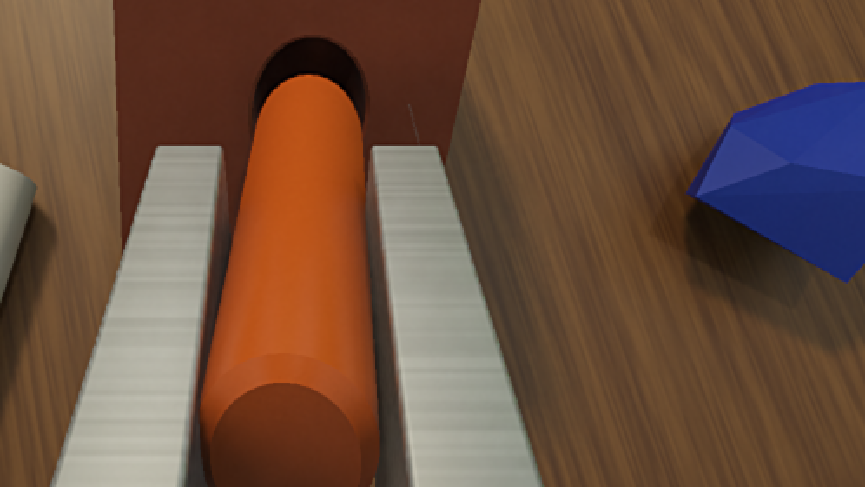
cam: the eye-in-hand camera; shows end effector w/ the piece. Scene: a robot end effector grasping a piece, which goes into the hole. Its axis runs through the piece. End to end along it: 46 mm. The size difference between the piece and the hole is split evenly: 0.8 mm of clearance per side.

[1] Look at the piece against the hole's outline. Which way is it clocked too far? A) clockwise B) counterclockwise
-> B
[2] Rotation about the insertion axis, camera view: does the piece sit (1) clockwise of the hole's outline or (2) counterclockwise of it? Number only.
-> 2
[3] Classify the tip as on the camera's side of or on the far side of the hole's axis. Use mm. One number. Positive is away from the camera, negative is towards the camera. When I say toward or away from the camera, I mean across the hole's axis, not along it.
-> 0.4
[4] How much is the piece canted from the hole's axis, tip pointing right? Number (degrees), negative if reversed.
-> 2
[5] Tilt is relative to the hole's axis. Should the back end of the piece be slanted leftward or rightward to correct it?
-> It should be slanted rightward.
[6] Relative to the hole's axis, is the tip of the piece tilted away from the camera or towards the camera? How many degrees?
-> 2° towards
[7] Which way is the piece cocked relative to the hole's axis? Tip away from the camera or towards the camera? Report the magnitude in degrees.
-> 2° towards
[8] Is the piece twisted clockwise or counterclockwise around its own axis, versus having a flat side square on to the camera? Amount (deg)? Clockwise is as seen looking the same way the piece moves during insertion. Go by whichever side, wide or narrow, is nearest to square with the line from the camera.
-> 3° counterclockwise
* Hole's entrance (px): (308, 114)
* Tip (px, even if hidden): (308, 142)
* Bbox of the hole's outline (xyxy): [252, 38, 365, 182]
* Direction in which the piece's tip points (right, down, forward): [0.04, -0.56, 0.83]
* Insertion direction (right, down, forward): [0.01, -0.54, 0.84]
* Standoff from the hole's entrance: 7.0 mm
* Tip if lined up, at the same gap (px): (309, 138)
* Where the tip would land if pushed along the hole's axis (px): (308, 117)
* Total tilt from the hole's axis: 3°
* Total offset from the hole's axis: 0.4 mm
